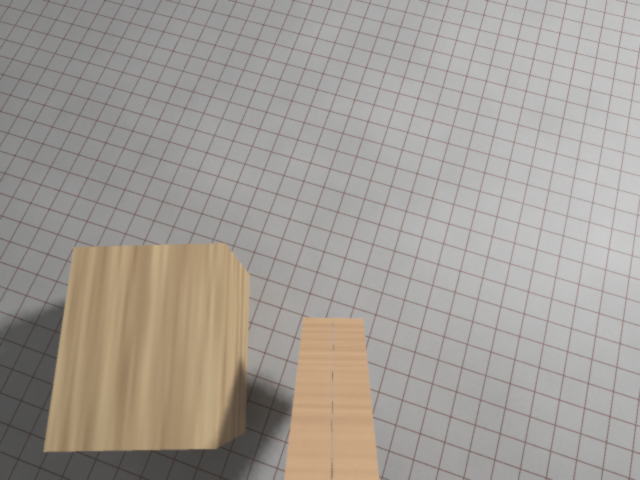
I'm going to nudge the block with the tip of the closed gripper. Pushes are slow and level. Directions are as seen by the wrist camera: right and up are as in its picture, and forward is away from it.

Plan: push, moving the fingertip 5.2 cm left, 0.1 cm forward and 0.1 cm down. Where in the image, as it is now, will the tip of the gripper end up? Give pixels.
(160, 345)

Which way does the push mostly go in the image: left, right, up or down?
left

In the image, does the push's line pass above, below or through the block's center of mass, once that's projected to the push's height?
Through it

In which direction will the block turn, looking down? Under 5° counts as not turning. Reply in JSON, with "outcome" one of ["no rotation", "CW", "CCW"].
{"outcome": "no rotation"}

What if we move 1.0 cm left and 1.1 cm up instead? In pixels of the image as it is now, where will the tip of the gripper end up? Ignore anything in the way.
(298, 306)

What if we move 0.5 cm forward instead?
(332, 340)

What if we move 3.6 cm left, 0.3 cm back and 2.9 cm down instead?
(209, 447)
